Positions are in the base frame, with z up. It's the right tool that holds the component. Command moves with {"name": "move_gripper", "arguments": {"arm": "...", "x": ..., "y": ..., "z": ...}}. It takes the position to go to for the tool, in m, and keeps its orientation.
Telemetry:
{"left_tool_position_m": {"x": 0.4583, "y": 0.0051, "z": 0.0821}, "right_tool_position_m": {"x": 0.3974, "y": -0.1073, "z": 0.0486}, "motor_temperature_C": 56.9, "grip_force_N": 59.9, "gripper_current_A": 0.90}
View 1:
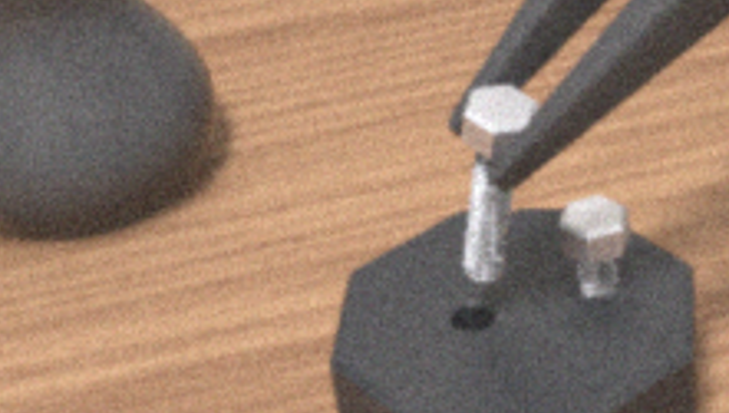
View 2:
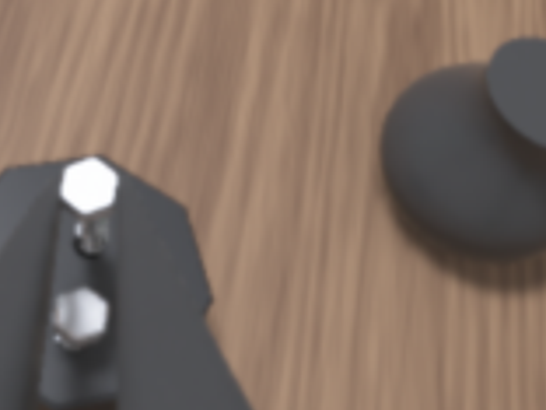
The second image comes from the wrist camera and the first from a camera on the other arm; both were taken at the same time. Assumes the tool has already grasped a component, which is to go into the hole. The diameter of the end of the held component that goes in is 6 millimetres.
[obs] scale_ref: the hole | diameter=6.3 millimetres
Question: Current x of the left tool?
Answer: 0.4583 m

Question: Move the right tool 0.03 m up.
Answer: {"name": "move_gripper", "arguments": {"arm": "right", "x": 0.3974, "y": -0.1073, "z": 0.0786}}
